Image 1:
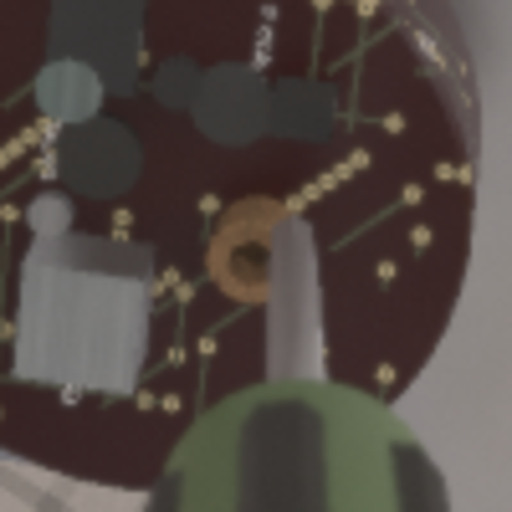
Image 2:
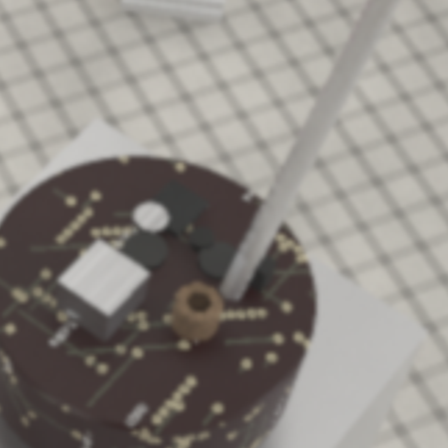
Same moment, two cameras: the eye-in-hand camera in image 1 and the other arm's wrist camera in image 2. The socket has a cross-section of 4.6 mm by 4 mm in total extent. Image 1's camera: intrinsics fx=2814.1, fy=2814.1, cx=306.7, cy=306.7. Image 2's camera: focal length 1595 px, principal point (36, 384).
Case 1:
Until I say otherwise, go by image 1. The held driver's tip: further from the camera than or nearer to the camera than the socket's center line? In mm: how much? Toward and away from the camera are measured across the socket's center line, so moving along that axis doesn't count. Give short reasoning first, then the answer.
Image 1: tip at (292, 236), socket at (252, 264)
Image 2: tip at (230, 292), socket at (199, 302)
Let g be the gap along the axis, d the offset away from image 1's camera, and s the offset to the right in image 1
s ≈ 2.7 mm
In image 1 it looks -3.2 mm out along the axis: 0.41 g + 0.91 d - 0.01 s = -3.2
In image 2 it looks 2.8 mm out along the axis: 0.57 g - 0.71 d - 0.42 s = 2.8
Solving: g = 1.6 mm, d = -4.2 mm
Answer: nearer, 4.2 mm
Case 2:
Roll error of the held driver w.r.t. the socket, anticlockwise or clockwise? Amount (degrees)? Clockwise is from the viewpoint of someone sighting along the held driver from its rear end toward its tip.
Can't tell exactly from this view: somewhere between 0 deg and 29 deg anticlockwise. A closer look or another angle would help.
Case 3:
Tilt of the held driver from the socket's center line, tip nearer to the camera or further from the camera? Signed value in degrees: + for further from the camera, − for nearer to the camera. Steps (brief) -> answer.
If it were straight, the held driver would be seen about 24° from end-on
It's seen about 14° from end-on
Its rear end leans 24 - 14 = 10° nearer to the camera, so its tip points further from the camera
Answer: 10
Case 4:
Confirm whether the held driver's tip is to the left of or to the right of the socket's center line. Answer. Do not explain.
right
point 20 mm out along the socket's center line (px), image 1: (224, 364)
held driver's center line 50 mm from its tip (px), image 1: (297, 409)
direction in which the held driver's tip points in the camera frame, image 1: [-0.01, -0.26, 0.97]
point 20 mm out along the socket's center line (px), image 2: (218, 230)
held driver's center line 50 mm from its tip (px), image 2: (347, 70)
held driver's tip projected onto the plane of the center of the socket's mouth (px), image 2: (228, 297)
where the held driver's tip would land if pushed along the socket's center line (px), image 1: (294, 228)
